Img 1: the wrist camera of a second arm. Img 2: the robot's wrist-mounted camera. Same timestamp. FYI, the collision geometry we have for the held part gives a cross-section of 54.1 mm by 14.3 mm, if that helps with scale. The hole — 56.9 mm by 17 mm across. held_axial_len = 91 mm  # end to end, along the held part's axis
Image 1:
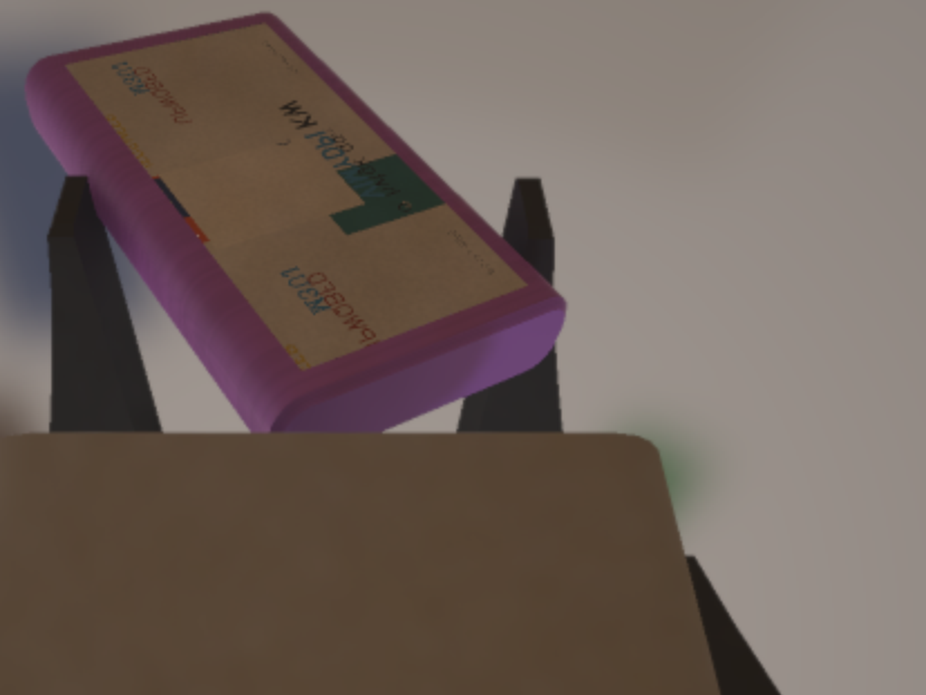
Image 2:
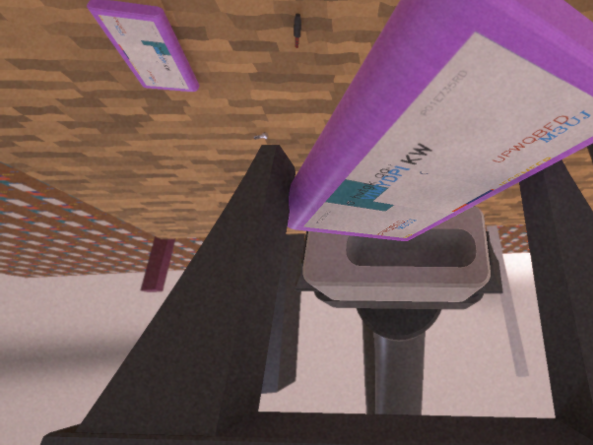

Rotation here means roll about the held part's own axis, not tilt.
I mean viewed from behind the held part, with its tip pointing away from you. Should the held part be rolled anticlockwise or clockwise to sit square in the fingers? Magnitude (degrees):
clockwise, 6°
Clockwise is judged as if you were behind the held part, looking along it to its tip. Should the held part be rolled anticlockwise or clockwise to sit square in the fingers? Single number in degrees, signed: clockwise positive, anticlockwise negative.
6
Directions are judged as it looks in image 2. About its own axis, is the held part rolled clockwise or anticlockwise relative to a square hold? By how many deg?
anticlockwise, 6°
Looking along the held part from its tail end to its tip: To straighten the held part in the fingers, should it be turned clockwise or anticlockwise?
clockwise
